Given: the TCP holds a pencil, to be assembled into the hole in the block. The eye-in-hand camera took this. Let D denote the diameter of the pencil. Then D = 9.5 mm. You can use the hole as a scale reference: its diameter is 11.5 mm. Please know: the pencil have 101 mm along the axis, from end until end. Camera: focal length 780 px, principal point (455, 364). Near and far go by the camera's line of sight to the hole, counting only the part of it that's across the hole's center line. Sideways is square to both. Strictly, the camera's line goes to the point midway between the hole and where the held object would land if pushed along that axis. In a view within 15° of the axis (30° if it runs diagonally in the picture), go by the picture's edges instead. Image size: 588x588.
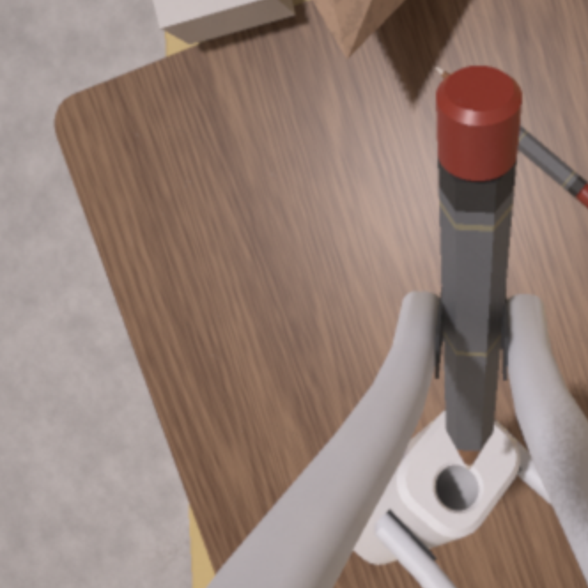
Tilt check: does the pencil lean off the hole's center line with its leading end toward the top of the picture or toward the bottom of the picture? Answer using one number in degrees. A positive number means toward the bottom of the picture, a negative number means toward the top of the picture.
20
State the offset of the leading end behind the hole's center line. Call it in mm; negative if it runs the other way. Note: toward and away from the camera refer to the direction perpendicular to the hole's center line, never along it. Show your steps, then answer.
Leading end at (468, 467), hole at (458, 487)
Gap along the axis ≈ 24.1 mm
Pushed straight in, it lands at (436, 486)
Its miss has a component of 18.8 px toward the viewer
Scale that way ≈ 3.81 px/mm
Offset = 18.8 / 3.81 = 4.9 mm
Answer: -4.9
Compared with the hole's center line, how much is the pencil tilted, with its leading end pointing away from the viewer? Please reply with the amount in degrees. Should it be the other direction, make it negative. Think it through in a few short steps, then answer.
Leading end at (468, 467)
50 mm back along its center line: (472, 343)
If it were straight, that would be at (570, 408)
The difference has a component of 42.5 px toward the viewer
At about 5.41 px/mm, that's 42.5 / 5.41 = 7.9 mm
Its tail end leans asin(7.9 / 50) = 9° that way, so its leading end points away from the viewer
Answer: 9
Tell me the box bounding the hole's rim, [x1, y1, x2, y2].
[436, 464, 480, 510]
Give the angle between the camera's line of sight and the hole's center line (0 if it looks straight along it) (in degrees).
21°
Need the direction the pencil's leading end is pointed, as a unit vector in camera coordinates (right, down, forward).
[0.00, 0.52, 0.85]
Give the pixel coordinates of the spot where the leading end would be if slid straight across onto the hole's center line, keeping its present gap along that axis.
(492, 468)
